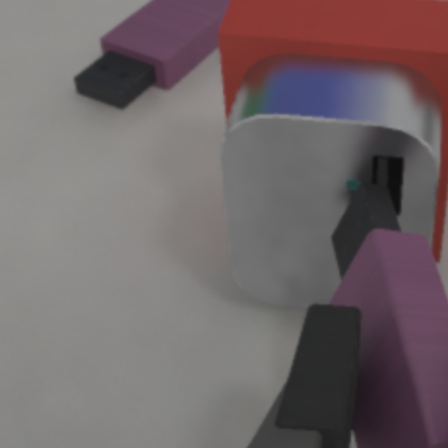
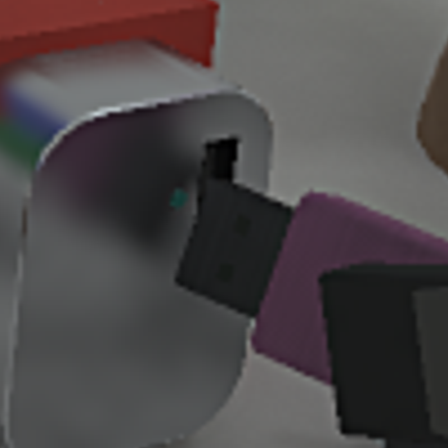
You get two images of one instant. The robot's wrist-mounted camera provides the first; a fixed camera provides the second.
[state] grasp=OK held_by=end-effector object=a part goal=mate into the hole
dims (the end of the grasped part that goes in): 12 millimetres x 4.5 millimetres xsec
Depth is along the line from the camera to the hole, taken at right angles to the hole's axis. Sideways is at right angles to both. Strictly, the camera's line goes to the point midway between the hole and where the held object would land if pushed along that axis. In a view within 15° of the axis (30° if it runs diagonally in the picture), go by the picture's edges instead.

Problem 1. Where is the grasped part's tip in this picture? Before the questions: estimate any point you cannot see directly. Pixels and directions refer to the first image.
(358, 211)
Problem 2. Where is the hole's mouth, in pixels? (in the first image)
(387, 186)
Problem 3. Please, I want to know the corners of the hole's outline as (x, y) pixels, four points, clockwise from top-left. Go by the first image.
(372, 154), (404, 157), (400, 216), (370, 213)
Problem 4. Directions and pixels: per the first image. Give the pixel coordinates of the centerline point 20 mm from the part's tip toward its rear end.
(387, 316)
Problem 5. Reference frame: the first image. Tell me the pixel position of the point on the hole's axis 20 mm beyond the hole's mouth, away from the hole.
(375, 287)
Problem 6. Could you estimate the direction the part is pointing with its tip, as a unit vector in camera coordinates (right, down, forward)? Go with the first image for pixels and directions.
[-0.27, -0.66, 0.70]
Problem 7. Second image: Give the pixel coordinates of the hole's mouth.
(215, 190)
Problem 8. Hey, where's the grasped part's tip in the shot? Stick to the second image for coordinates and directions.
(201, 231)
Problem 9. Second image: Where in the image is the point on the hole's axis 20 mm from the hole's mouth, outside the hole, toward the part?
(333, 266)
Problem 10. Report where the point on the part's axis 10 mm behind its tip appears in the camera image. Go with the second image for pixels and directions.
(277, 264)
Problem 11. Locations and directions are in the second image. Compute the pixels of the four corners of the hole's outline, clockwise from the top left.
(204, 142), (239, 135), (226, 238), (192, 245)
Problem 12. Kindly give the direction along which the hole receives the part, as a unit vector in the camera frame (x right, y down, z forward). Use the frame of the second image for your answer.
[-0.57, -0.33, 0.76]
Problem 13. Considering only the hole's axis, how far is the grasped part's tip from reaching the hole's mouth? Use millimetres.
3.1 mm
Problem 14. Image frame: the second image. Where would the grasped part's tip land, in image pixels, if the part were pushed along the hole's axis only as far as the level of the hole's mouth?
(183, 219)
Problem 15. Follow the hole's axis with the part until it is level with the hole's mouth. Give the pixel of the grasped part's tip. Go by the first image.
(360, 197)
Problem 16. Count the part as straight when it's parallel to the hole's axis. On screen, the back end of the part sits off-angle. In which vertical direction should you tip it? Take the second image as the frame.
Down
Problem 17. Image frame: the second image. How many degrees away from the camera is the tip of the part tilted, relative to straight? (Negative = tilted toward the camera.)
-15°
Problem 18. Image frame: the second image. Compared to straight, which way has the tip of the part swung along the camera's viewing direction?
Toward the camera
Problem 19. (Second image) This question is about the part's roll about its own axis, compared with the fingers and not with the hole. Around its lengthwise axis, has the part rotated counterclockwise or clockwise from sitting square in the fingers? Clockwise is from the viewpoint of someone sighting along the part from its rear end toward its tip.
clockwise
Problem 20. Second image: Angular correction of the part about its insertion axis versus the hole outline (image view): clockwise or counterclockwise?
counterclockwise
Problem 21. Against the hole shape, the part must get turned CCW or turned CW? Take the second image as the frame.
CCW
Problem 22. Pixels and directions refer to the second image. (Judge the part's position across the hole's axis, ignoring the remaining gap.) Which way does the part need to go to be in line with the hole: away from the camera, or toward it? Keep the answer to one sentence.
It needs to go away from the camera.
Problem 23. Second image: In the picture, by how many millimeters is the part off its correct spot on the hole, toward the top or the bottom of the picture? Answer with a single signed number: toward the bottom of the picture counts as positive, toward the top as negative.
+4.5 mm
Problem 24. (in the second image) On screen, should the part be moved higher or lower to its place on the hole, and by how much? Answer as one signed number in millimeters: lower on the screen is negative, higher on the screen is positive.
+4.5 mm
